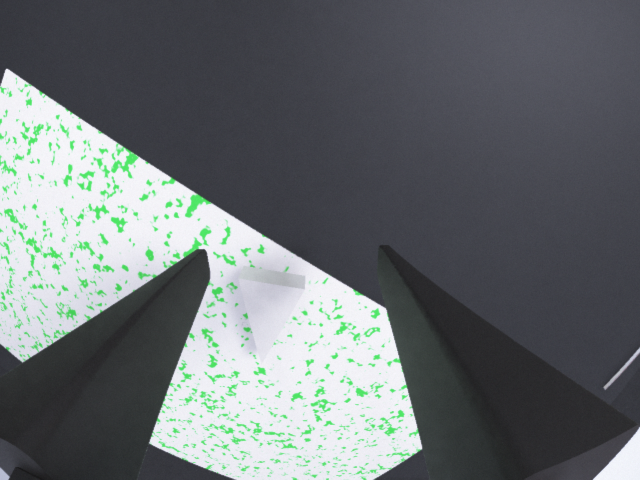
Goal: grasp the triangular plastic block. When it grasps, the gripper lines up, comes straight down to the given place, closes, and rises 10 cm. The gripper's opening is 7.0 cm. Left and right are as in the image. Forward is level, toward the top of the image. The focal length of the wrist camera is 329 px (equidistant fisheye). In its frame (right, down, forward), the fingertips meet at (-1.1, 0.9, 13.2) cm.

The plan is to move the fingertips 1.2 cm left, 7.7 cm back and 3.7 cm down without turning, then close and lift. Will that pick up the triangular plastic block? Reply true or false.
true

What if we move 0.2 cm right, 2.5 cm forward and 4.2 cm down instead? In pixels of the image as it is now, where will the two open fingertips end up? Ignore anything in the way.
(231, 182) and (369, 178)
